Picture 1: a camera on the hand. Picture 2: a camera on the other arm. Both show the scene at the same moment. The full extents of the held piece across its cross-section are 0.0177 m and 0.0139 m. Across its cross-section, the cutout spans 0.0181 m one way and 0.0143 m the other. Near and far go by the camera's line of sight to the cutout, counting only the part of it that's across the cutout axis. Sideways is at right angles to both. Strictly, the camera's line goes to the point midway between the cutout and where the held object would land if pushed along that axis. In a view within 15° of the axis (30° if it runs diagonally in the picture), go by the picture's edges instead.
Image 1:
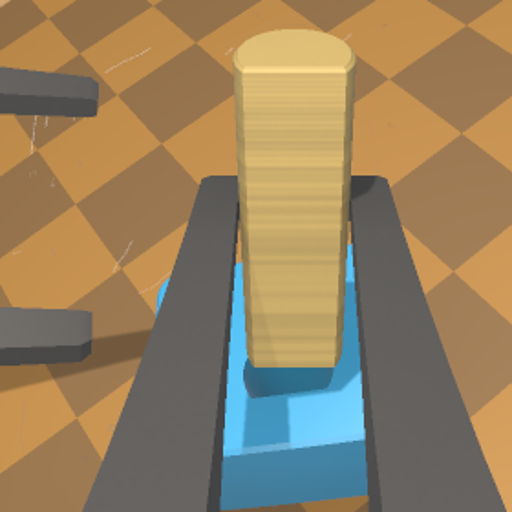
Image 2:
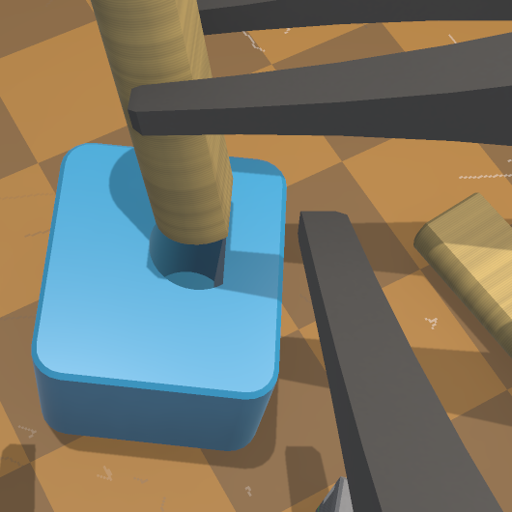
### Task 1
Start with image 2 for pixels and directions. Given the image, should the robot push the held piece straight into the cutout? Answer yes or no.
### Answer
No. Tilt the held piece's rear end 16° right and 13° to the near side, pivoting on its bottom. Shift the held piece 3.1 mm to the near side. Then push it straight in.
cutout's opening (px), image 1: (288, 369)
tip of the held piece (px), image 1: (294, 349)
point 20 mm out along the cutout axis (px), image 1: (260, 318)
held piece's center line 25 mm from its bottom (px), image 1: (294, 244)
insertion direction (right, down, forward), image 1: [0.23, 0.59, 0.77]
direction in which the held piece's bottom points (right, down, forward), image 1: [0.00, 0.80, 0.60]
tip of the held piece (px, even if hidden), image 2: (203, 210)
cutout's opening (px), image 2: (197, 246)
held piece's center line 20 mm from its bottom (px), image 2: (183, 127)
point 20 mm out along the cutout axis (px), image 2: (206, 190)
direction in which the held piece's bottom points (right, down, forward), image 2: [0.22, 0.66, 0.72]
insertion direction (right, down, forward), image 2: [-0.02, 0.46, 0.89]
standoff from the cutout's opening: 7.8 mm
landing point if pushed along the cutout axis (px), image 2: (200, 231)
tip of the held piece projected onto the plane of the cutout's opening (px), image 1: (303, 368)
